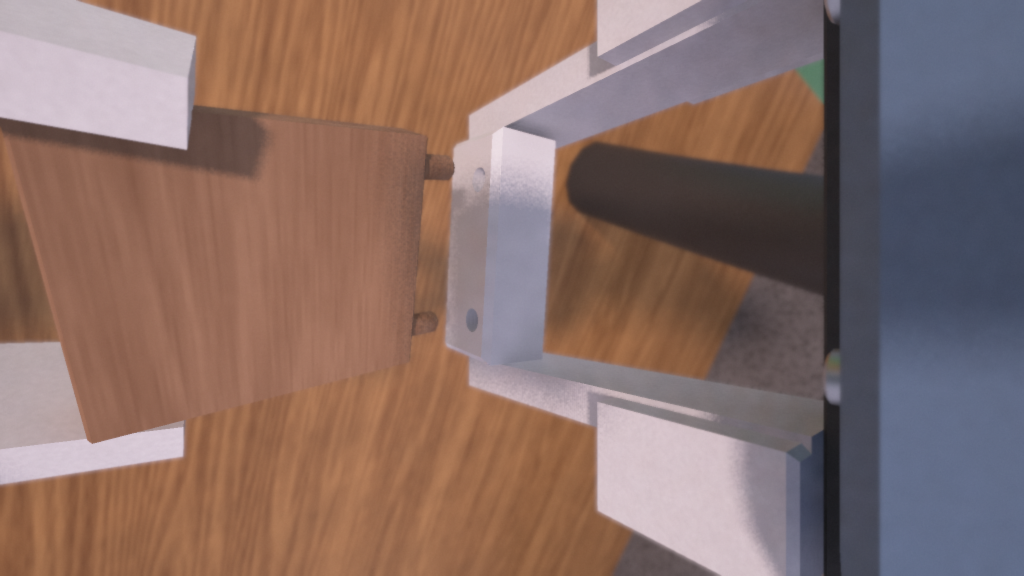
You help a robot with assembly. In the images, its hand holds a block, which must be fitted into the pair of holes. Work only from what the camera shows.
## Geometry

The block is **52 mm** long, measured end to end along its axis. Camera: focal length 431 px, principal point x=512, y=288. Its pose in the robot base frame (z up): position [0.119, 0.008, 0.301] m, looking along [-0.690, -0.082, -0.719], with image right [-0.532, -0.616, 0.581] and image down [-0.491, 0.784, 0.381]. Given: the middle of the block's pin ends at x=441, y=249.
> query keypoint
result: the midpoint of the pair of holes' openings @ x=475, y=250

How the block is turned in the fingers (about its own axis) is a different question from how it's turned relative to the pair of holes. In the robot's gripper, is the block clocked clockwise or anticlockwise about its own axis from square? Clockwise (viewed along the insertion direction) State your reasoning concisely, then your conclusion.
Across its leading end, its midline runs from x=433, y=329 to x=451, y=156
Square in the fingers, that would run from x=424, y=319 to x=463, y=163
So it's rolled about 13° anticlockwise
=> anticlockwise
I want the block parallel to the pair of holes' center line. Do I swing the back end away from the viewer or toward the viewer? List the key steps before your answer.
If it were straight, the block would be seen about 63° from end-on
It's seen about 60° from end-on
Its back end leans 63 - 60 = 3° toward the viewer, so its leading end points away from the viewer
=> away
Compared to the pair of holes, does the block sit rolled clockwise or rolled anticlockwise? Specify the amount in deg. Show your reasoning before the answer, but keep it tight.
Across its leading end, its midline runs from x=433, y=329 to x=451, y=156
Matched to the pair of holes, that would run from x=447, y=338 to x=435, y=155
So it's rolled about 18° clockwise
=> 18 deg clockwise
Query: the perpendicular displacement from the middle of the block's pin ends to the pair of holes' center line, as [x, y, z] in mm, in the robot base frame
[-1.2, 1.2, -6.4]
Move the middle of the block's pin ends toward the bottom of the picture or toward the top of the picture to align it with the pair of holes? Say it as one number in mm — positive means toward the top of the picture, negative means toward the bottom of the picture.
+0.2
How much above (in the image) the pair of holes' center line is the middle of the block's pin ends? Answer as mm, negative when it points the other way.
-0.2
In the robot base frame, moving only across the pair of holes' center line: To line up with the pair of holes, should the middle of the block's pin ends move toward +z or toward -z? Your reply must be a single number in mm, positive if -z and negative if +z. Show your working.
Move toward the bottom of the picture ≈ -0.2 mm, along [-0.51, 0.81, 0.29]
Move away from the viewer ≈ 6.6 mm, along [-0.19, 0.21, -0.96]
z: -0.2 × 0.29 + 6.6 × -0.96 = -6.4 mm
=> +6.4
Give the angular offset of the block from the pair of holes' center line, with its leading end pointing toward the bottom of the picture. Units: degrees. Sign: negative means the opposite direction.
-7
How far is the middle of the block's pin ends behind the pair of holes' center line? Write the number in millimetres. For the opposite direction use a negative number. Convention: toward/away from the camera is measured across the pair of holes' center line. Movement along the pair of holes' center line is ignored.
-6.6
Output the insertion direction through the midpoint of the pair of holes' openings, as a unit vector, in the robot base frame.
[-0.84, -0.54, 0.05]
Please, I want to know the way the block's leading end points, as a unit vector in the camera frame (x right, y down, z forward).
[0.77, -0.13, 0.63]
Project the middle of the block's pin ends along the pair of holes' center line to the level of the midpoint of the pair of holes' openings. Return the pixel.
x=491, y=252
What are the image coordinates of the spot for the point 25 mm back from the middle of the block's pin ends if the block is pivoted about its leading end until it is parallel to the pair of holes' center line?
x=298, y=240
